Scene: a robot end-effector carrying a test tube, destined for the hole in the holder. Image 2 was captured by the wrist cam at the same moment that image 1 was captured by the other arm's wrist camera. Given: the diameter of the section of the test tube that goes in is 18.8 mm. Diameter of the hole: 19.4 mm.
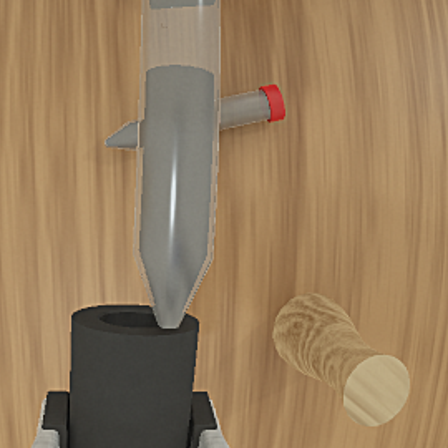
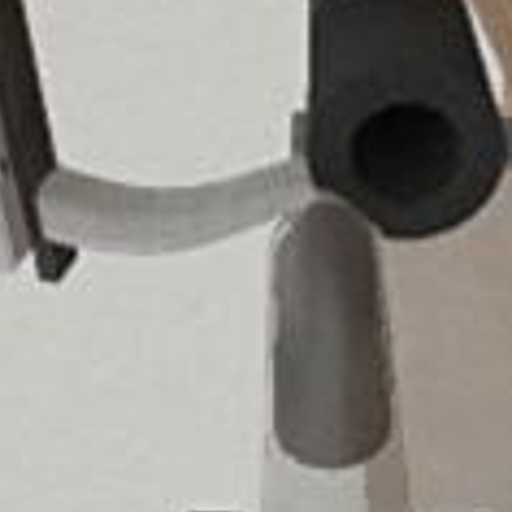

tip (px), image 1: (168, 326)
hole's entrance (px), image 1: (135, 317)
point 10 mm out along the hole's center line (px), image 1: (137, 281)
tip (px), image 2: (323, 201)
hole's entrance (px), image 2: (407, 154)
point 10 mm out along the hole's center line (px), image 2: (410, 183)
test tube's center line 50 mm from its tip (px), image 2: (331, 380)
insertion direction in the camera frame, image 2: [0.04, -0.58, 0.81]
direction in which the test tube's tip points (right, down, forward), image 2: [0.02, -0.58, 0.82]
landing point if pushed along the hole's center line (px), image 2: (323, 196)
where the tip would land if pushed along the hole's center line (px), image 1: (167, 333)
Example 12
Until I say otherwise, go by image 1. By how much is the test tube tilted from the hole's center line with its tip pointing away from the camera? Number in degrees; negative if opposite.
-1
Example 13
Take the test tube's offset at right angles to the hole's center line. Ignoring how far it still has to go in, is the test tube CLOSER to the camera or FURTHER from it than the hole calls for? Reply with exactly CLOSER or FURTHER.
CLOSER
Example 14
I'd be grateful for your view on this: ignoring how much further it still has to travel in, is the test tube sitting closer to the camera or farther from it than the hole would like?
closer
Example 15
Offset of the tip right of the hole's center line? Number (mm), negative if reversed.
8.4
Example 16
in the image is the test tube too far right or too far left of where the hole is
too far right
